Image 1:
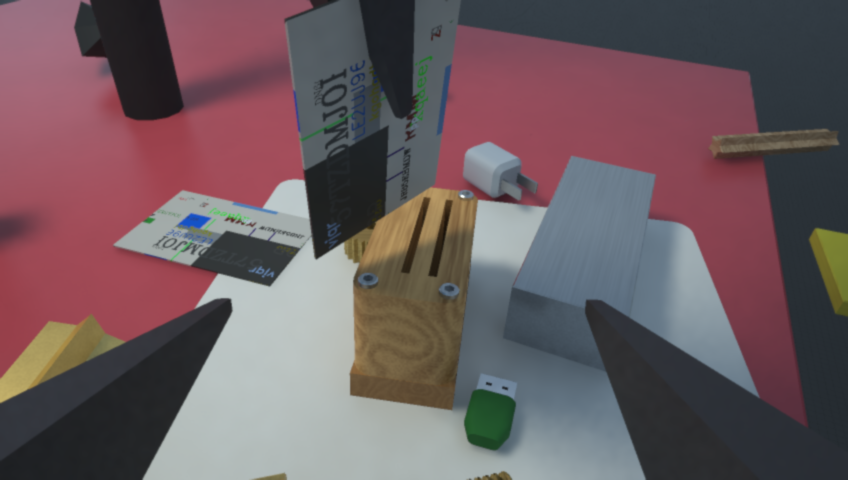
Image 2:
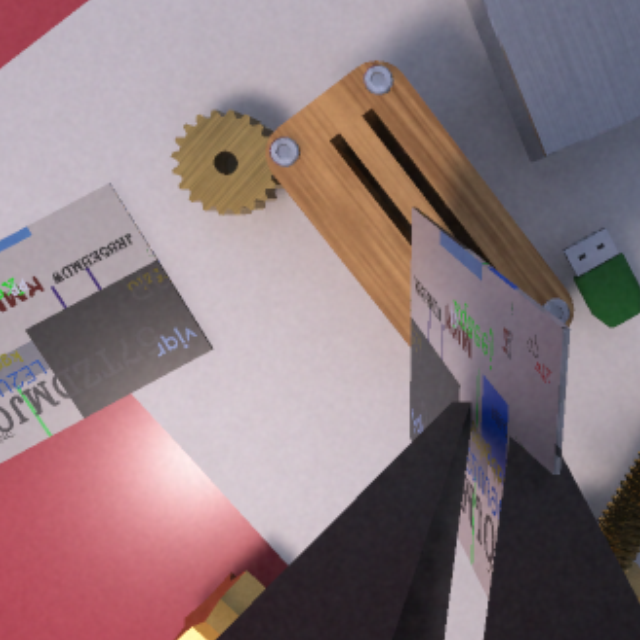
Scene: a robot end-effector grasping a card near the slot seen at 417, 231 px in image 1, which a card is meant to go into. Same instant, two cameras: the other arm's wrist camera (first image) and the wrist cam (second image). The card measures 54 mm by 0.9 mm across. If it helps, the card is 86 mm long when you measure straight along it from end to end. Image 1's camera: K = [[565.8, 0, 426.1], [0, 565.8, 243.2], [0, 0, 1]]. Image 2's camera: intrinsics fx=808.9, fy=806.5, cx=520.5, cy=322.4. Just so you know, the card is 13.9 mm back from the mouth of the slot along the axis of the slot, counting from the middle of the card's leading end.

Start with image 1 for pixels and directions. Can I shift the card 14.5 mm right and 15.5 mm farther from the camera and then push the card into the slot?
Not yet. Swing the card's rear end 20 deg farther from the camera, pivoting on its tip. Roll it 38 deg counterclockwise, as seen from its rear end. Then make that move, and push it straight in.
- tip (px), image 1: (378, 219)
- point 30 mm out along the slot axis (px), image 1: (421, 160)
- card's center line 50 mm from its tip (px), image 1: (381, 105)
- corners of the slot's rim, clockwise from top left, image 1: (423, 196), (430, 197), (409, 273), (400, 272)
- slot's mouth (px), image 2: (409, 233)
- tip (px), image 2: (412, 327)
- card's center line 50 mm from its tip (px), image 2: (474, 417)
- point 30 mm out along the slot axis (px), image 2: (399, 230)
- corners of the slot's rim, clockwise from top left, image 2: (329, 140), (339, 132), (486, 322), (476, 330)
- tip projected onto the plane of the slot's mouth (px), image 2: (416, 321)
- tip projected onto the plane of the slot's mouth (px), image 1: (378, 252)
